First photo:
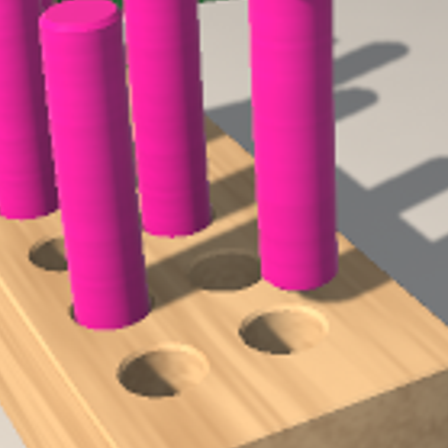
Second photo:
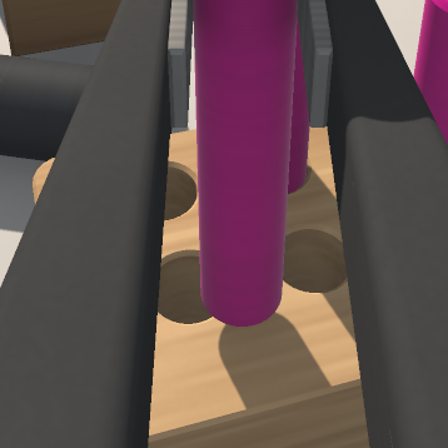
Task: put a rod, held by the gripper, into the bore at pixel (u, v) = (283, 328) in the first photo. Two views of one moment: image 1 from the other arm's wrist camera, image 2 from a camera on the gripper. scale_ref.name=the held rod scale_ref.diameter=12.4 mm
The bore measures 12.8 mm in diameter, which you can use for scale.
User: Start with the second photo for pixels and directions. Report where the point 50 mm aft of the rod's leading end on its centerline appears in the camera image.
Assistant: (244, 36)
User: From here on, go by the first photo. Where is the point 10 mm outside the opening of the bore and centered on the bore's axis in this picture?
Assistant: (280, 273)
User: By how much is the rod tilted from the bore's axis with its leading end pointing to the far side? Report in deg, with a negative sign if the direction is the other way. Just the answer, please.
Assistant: 0
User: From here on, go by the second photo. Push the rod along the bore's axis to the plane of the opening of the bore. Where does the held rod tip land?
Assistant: (241, 311)
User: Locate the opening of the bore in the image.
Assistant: (189, 285)
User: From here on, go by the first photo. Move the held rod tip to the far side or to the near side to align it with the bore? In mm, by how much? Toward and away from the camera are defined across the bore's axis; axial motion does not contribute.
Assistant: Near side, 8.9 mm
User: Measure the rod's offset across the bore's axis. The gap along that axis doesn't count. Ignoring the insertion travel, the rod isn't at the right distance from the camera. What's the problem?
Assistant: It's too far from the camera.
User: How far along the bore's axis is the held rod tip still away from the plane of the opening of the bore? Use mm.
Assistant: 4.3 mm
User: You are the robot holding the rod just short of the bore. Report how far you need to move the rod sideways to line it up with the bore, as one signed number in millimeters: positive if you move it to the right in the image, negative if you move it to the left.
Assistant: -3.1 mm
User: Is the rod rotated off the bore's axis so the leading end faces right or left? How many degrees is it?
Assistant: 0°
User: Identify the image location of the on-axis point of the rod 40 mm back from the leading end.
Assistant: (291, 40)
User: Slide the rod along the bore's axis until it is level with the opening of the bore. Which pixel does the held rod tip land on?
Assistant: (301, 296)
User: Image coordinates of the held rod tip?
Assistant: (300, 274)
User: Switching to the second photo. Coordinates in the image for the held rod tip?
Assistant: (241, 294)
